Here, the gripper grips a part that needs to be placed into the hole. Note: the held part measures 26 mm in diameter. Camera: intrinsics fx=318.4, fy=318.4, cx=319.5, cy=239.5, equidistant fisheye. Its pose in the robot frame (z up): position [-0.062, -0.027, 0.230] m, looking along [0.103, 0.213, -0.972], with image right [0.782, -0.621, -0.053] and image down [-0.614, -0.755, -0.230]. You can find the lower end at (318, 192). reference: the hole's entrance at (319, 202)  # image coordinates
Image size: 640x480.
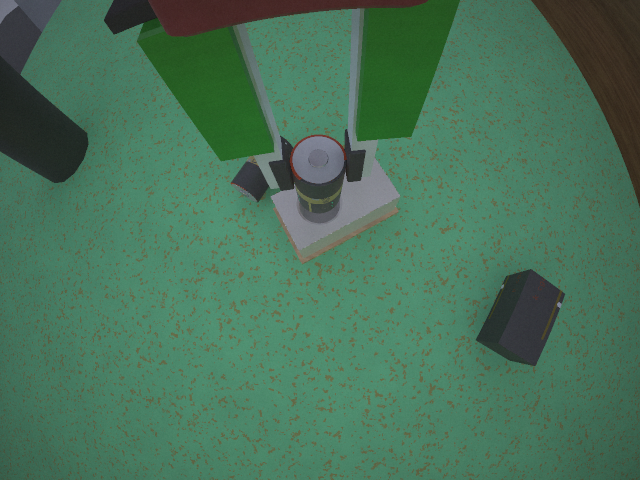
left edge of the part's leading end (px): (297, 195)
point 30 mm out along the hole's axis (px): (316, 184)
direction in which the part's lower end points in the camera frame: [0.00, 0.16, 0.99]
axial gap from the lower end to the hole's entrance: 19.5 mm
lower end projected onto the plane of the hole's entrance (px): (320, 203)
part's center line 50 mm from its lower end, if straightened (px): (312, 152)

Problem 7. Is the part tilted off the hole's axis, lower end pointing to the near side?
no

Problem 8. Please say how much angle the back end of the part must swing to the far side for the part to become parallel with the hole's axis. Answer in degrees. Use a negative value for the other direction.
4.6

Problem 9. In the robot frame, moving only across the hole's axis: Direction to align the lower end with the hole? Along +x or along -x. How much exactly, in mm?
-x, 0.2 mm

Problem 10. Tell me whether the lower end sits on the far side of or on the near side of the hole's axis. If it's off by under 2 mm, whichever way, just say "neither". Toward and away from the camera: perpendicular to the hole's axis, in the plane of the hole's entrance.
neither

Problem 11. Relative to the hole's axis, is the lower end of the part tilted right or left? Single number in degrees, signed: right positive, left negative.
-2.3

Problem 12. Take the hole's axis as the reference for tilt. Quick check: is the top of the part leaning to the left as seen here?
No.

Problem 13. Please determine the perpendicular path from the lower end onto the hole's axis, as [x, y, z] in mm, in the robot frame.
[-0.2, 0.9, 0.0]

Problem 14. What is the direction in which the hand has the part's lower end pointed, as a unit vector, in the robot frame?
[0.01, 0.09, -1.00]
